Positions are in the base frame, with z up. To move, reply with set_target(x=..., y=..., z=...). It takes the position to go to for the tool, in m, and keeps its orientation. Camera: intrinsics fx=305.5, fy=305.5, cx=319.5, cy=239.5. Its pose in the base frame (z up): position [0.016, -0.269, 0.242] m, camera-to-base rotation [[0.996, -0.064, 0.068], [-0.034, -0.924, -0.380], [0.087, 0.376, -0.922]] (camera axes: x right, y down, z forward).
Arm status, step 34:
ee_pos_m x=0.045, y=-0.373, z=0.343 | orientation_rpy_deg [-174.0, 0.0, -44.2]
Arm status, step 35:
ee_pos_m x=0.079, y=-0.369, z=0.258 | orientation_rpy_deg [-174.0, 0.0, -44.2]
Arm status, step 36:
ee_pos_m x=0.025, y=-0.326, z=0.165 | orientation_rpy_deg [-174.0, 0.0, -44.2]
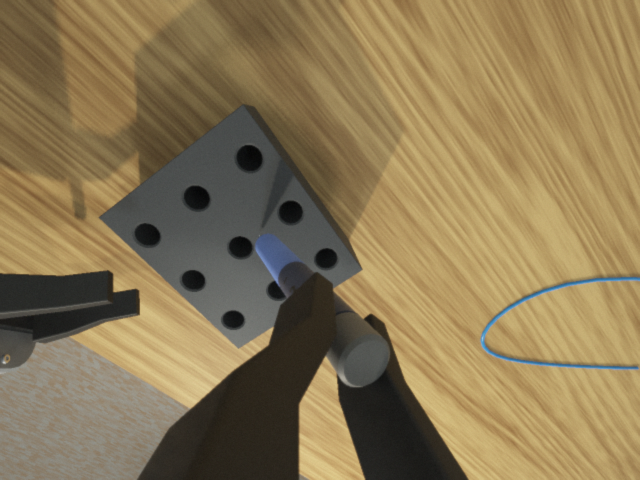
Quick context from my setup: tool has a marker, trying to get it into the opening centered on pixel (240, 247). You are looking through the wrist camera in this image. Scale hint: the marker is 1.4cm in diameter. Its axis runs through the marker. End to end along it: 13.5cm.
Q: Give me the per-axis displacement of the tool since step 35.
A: x=-0.054, y=0.043, z=-0.093
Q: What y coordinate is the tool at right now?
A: -0.326
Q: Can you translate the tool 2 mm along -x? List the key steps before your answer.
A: Now at x=0.025, y=-0.326, z=0.165
Move by x=-0.002, y=0.000, z=0.000
x: 0.025 - 0.002 = 0.023
y: -0.326 + 0.000 = -0.326
z: 0.165 + 0.000 = 0.165
So: set_target(x=0.023, y=-0.326, z=0.165)
